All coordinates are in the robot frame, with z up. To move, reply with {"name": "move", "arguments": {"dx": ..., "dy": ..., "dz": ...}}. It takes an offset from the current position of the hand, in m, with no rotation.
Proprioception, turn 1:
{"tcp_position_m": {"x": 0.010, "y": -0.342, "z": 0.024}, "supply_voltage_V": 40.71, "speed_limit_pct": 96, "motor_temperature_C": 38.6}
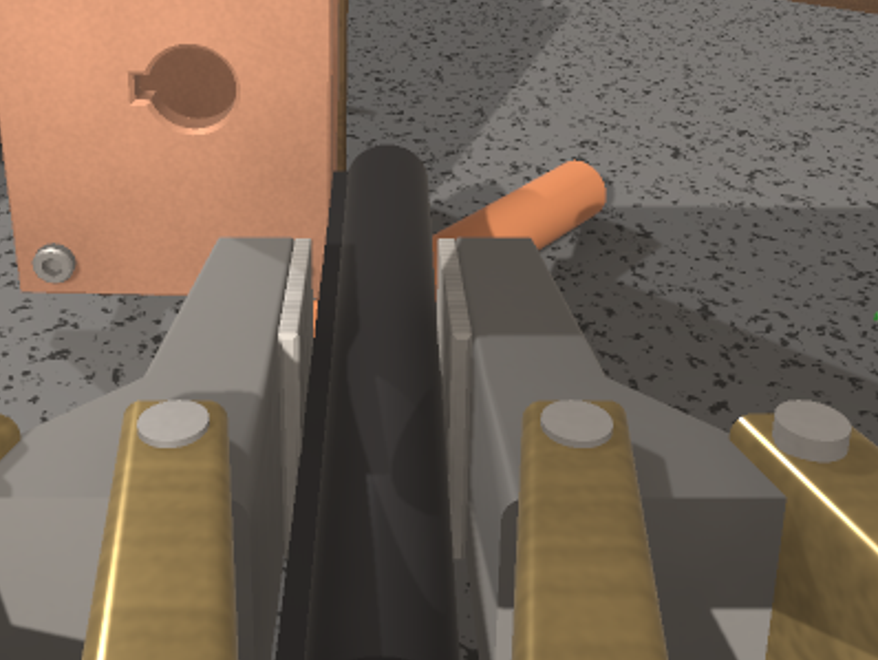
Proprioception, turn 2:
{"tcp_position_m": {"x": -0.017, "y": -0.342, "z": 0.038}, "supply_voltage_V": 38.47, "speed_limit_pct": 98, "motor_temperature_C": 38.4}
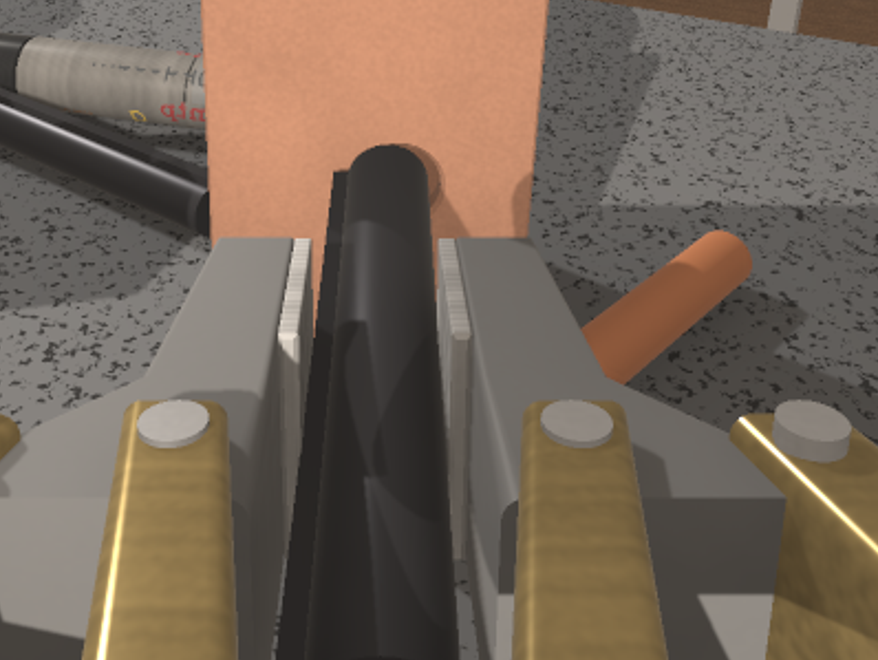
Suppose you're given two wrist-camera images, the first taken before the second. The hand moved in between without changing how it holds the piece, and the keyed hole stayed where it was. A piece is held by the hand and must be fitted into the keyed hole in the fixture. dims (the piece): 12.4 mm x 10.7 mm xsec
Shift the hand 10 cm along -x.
{"name": "move", "arguments": {"dx": -0.100, "dy": 0.000, "dz": 0.000}}
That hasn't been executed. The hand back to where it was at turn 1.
{"name": "move", "arguments": {"dx": 0.027, "dy": 0.000, "dz": -0.014}}
